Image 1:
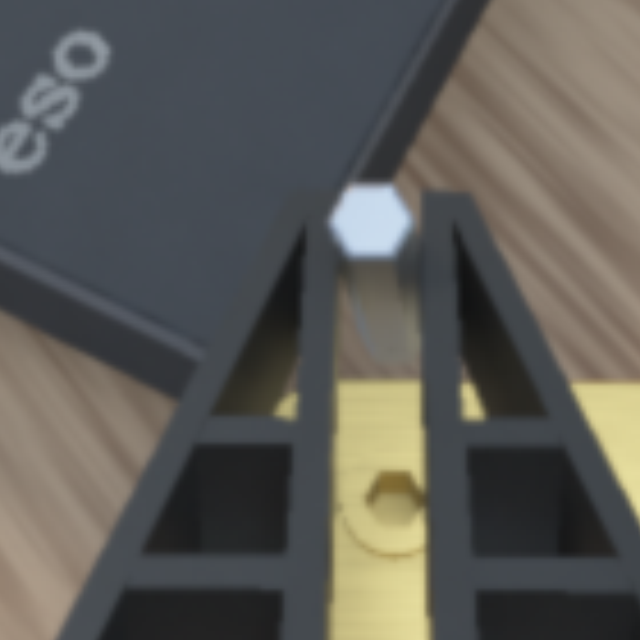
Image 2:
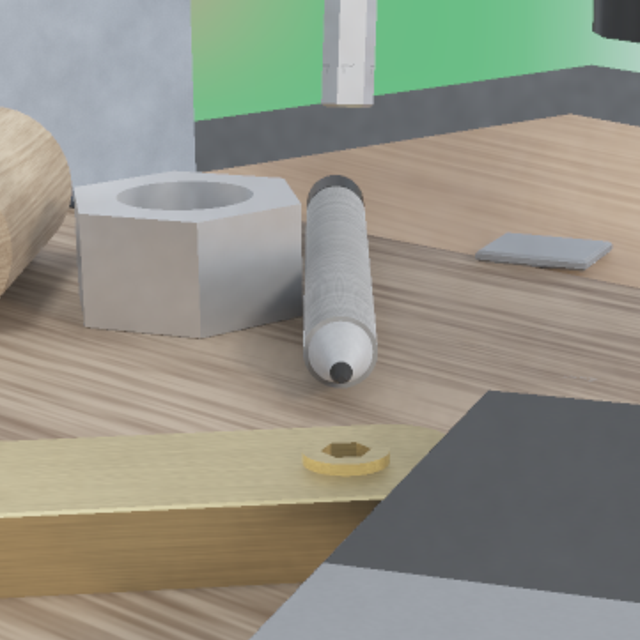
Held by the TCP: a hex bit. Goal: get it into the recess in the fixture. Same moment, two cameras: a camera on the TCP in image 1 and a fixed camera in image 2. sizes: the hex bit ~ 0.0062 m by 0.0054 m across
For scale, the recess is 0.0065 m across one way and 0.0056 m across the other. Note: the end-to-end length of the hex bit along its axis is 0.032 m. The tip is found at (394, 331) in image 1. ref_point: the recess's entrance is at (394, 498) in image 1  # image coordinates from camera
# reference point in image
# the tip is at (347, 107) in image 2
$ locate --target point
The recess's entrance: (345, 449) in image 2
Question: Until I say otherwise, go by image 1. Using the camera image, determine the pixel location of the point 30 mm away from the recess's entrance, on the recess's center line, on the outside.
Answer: (397, 394)

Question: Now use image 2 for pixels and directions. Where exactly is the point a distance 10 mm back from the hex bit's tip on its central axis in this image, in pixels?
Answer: (350, 20)

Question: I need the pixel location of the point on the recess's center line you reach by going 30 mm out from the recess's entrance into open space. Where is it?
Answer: (344, 215)

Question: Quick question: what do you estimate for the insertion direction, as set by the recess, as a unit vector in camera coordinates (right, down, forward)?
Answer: [0.01, 0.93, 0.36]

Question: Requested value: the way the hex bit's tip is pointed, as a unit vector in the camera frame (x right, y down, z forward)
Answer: [-0.03, 0.98, 0.22]

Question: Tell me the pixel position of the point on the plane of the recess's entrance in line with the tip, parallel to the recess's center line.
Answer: (349, 451)

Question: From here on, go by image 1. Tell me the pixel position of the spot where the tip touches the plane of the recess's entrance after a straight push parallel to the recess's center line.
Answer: (391, 493)

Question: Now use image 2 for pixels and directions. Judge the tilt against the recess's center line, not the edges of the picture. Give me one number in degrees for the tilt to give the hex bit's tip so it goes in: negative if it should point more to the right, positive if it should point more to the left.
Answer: -2°

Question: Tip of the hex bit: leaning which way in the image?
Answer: Left

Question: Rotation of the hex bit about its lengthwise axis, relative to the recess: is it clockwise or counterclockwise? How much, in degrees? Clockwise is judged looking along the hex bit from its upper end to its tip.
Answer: 0°

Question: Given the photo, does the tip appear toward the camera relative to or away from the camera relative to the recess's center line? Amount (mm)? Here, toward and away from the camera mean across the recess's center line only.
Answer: toward, 0.5 mm

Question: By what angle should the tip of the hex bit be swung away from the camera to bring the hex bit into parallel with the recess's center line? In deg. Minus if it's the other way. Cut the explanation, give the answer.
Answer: 9

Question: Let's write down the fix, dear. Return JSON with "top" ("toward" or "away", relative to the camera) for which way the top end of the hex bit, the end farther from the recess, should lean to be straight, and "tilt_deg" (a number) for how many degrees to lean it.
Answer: {"top": "toward", "tilt_deg": 9}
